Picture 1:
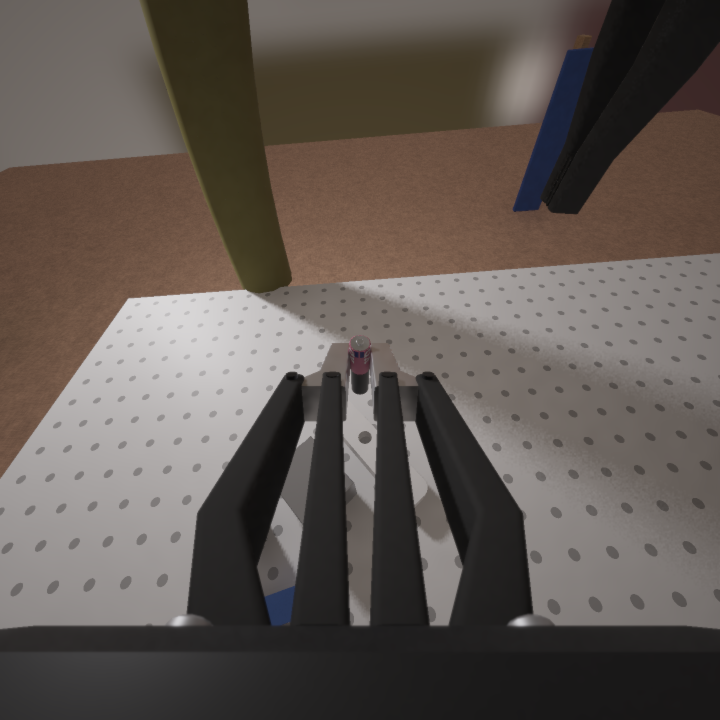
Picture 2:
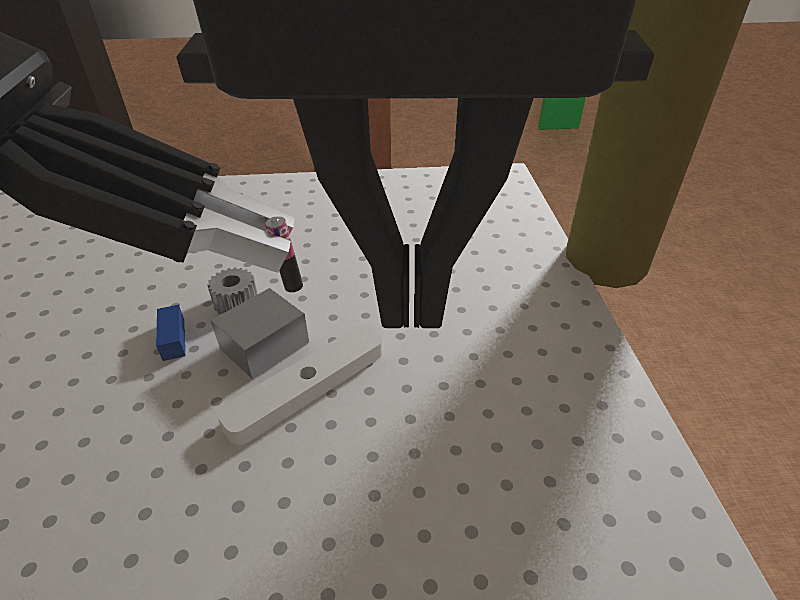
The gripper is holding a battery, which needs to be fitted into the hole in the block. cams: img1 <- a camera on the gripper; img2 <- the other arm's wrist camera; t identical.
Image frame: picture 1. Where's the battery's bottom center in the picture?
(360, 387)

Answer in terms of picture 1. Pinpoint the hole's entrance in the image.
(365, 437)

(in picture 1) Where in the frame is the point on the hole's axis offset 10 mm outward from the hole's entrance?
(364, 432)

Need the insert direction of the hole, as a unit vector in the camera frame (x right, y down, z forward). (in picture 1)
[0.06, 0.62, 0.78]

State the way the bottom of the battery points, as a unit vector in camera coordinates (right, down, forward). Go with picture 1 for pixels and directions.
[0.00, 0.57, 0.82]

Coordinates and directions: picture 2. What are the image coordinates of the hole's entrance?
(307, 372)

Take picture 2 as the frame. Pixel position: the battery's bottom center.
(294, 286)

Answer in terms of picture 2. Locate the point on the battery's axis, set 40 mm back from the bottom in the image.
(277, 228)

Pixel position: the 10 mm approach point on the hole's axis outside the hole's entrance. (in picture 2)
(305, 362)

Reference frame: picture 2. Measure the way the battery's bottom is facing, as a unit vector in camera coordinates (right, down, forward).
[0.07, 0.72, 0.69]

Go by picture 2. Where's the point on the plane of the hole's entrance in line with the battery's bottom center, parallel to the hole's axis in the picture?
(308, 372)

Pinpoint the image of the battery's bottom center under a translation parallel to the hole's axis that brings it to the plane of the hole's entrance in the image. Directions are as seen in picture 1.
(365, 436)

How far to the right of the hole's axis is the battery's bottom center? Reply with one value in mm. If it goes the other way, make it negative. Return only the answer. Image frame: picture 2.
0.7

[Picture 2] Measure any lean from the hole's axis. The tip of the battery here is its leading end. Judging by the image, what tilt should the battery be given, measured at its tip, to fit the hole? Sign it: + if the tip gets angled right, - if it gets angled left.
-4.8°

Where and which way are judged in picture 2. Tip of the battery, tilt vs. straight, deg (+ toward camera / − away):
-2.3°

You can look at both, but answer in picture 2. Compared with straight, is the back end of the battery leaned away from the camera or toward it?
Toward the camera

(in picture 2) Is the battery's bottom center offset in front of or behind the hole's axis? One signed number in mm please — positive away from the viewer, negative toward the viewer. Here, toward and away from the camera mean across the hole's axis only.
-0.2
